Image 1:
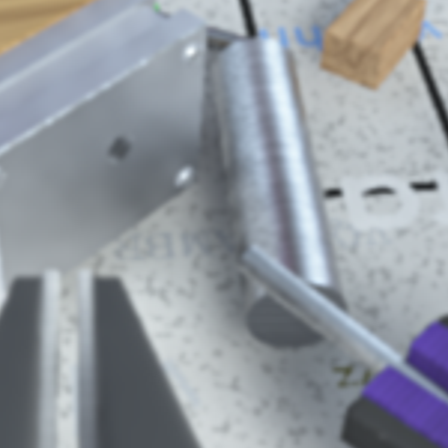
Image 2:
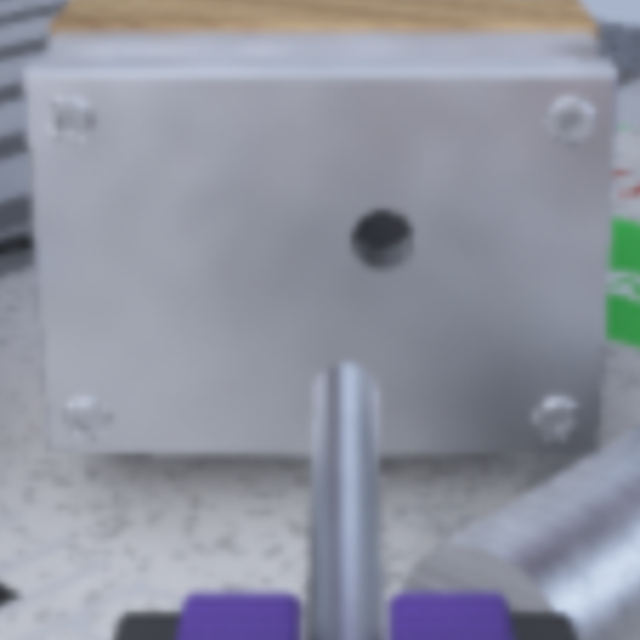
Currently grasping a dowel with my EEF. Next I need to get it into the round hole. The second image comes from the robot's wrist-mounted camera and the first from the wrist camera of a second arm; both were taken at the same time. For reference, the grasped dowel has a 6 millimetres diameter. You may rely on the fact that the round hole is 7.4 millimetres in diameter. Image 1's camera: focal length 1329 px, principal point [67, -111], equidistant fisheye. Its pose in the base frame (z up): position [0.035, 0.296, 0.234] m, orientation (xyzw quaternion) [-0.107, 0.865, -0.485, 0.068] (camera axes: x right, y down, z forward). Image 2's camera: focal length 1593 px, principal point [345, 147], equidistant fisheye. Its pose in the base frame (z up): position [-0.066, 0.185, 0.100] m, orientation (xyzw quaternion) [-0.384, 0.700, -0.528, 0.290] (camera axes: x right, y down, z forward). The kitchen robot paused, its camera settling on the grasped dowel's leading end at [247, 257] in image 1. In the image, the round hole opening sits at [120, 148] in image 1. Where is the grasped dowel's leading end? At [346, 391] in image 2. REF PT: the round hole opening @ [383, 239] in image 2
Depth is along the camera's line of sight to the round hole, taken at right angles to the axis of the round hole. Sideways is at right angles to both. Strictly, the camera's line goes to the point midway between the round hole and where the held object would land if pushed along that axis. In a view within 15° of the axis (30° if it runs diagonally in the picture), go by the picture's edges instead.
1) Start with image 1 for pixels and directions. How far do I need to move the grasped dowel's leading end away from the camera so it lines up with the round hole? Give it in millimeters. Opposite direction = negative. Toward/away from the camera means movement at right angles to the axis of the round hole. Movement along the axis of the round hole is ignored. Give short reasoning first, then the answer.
Image 1: leading end at [247, 257], round hole at [120, 148]
Image 2: leading end at [346, 391], round hole at [383, 239]
Let g be the gap along the axis, d the offset away from image 1's camera, and s the offset downward in image 1
s ≈ 4.0 mm
In image 1 it looks 33.6 mm out along the axis: 0.85 g + 0.52 d = 33.6
In image 2 it looks 13.9 mm out along the axis: 0.33 g + 0.79 d + 0.52 s = 13.9
Solving: g = 40.8 mm, d = -2.1 mm
Final answer: +2.1

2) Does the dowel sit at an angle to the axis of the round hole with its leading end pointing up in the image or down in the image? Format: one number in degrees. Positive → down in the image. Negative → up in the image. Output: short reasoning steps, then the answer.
Leading end at [247, 257]
30 mm back along its center line: [361, 345]
If it were straight, that would be at [364, 336]
The difference has a component of 9.8 px down in the image
At about 5.23 px/mm, that's 9.8 / 5.23 = 1.9 mm
Its back end leans asin(1.9 / 30) = 4° that way, so its leading end points up in the image
Final answer: -4

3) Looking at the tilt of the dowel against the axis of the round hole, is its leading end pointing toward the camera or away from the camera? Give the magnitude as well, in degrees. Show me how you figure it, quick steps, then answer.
If it were straight, the dowel would be seen about 66° from end-on
It's seen about 71° from end-on
Its back end leans 71 - 66 = 5° away from the camera, so its leading end points toward the camera
Final answer: 5° toward
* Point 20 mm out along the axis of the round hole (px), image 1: [187, 193]
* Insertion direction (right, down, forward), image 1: [-0.68, -0.37, 0.63]
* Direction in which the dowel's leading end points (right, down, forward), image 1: [-0.68, -0.46, 0.57]
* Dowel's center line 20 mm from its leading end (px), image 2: [345, 513]
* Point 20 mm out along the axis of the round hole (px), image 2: [387, 302]
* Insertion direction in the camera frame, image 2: [0.00, -0.28, 0.96]
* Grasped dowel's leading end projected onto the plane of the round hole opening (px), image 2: [345, 246]
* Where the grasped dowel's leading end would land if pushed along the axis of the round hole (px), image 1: [105, 160]
